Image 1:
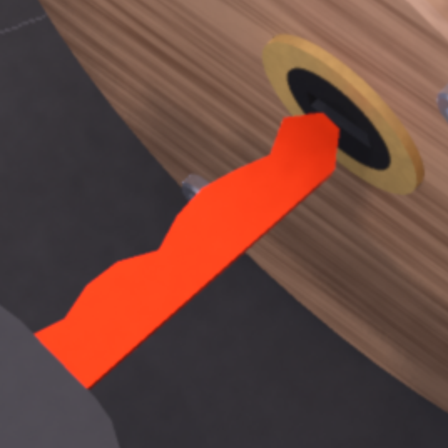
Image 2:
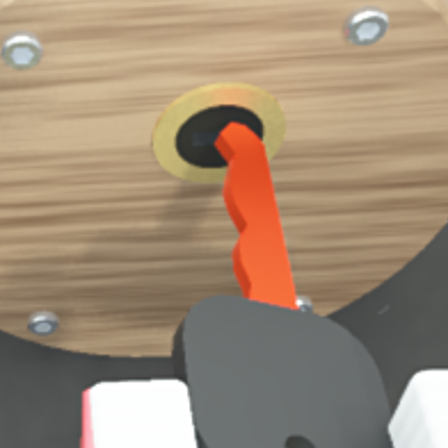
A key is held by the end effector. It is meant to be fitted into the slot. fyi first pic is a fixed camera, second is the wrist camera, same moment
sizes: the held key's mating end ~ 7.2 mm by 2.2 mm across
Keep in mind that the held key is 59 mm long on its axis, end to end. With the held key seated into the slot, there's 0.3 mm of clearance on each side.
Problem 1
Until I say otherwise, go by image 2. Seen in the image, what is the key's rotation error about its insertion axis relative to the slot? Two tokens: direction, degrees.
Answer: clockwise 21
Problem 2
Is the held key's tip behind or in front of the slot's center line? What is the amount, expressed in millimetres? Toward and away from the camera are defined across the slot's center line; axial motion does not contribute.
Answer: 3.2 mm in front
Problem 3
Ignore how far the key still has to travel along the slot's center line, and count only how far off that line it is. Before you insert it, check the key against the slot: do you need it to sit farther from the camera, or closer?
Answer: Farther
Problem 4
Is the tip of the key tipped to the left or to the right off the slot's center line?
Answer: Right
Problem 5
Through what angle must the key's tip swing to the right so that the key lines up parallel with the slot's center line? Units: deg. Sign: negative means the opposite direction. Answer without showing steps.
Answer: -2
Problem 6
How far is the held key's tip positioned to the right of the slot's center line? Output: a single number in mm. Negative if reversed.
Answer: 2.5
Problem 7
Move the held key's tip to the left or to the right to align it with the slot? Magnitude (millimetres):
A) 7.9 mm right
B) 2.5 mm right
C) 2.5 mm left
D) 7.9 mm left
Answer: C
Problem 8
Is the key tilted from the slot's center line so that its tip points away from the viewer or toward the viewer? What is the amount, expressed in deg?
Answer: 2 deg away
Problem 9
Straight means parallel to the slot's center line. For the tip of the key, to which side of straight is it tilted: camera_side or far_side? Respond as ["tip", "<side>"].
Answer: ["tip", "far_side"]
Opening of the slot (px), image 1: x=338, y=119
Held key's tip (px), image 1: x=329, y=124
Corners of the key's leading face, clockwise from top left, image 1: x=322, y=112, x=339, y=129, x=335, y=136, x=319, y=120
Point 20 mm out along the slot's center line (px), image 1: x=190, y=265
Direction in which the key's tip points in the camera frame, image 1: [0.65, -0.62, 0.43]
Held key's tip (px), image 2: x=235, y=129
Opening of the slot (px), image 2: x=219, y=137
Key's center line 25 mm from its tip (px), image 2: x=258, y=260
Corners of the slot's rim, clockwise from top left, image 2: x=193, y=132, x=246, y=129, x=244, y=142, x=192, y=145
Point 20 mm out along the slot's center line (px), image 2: x=242, y=239
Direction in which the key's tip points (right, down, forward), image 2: [0.03, -0.75, 0.66]
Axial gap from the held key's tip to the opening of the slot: 2.4 mm
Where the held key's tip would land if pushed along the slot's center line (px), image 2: x=232, y=118
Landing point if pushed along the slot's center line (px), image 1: x=346, y=107
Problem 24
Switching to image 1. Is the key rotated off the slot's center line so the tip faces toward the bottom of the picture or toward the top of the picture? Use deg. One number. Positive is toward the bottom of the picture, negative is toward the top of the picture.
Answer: 3
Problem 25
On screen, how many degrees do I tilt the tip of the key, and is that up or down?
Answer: 3°, up
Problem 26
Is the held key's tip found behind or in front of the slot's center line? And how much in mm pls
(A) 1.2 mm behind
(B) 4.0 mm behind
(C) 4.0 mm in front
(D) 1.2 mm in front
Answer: C
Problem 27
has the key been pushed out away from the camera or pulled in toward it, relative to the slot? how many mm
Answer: pulled in toward the camera, 4.0 mm
